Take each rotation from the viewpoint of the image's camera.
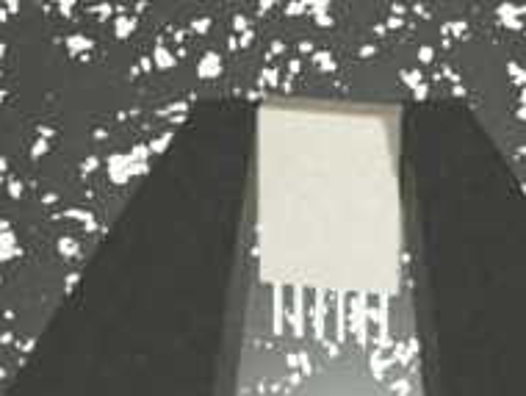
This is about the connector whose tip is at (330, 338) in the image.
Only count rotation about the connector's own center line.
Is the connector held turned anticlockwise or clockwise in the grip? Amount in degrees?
Clockwise, 11°
